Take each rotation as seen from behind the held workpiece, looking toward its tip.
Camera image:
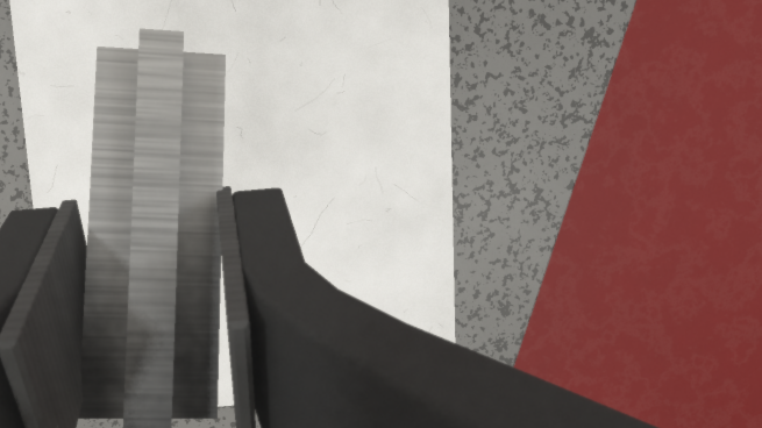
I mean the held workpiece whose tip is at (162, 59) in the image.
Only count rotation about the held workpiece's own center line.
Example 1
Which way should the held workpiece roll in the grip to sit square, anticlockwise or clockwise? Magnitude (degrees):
6 deg anticlockwise

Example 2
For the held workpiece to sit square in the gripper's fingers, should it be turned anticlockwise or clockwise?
anticlockwise
